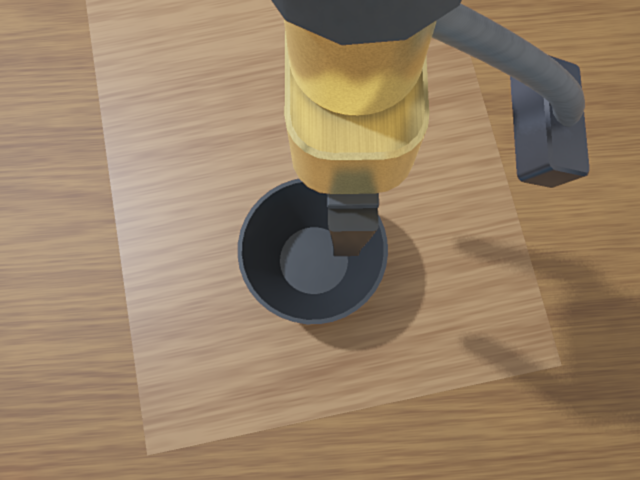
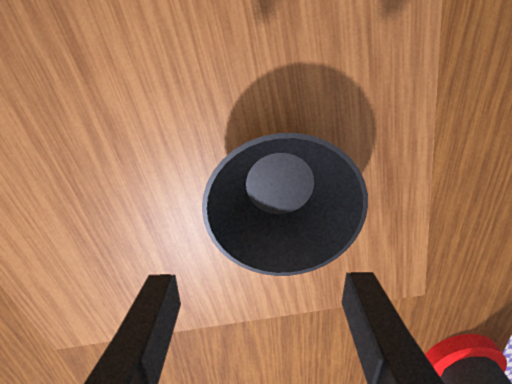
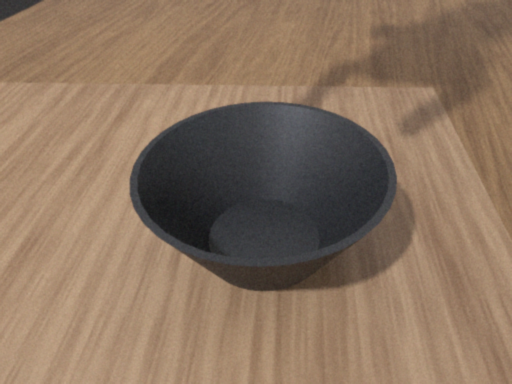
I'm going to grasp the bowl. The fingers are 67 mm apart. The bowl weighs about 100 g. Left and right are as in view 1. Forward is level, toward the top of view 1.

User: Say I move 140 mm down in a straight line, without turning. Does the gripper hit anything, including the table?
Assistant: Yes.
